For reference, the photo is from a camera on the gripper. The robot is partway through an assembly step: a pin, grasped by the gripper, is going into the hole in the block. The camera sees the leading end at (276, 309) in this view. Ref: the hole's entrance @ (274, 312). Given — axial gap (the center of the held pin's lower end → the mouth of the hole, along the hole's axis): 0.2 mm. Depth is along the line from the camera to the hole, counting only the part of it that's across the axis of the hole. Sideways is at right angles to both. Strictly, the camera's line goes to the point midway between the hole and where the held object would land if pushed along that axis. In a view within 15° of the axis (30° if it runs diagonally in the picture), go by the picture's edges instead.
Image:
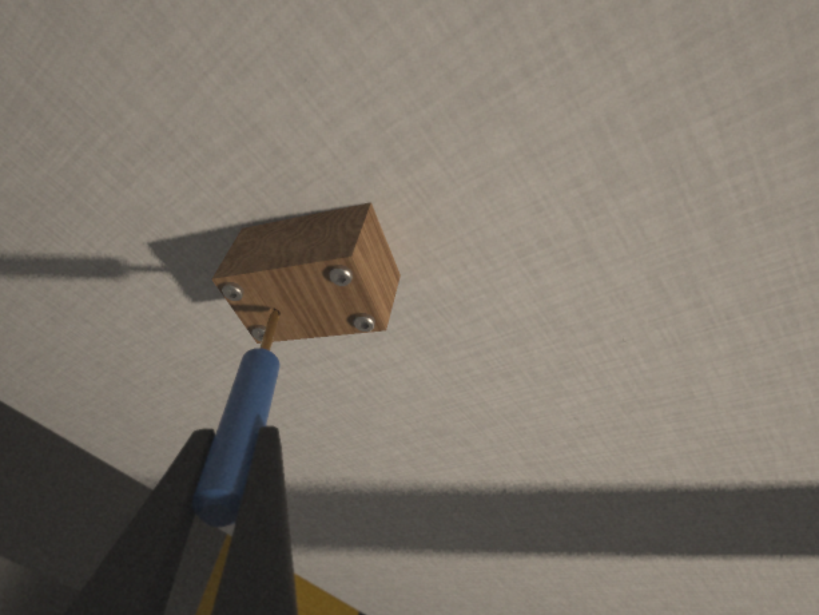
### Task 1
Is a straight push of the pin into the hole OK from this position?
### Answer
No. Swing the pin's rear end 4° left and 20° away from the camera, pivoting on its leading end. Move the pin 2 mm away from the camera. Then guide it straight in.
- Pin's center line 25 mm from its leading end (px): (264, 351)
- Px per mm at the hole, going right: 3.1
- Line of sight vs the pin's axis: 30°
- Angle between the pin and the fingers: 0°
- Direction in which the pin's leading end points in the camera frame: [0.00, -0.53, 0.85]
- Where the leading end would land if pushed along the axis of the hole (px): (276, 309)
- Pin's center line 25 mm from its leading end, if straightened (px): (249, 368)
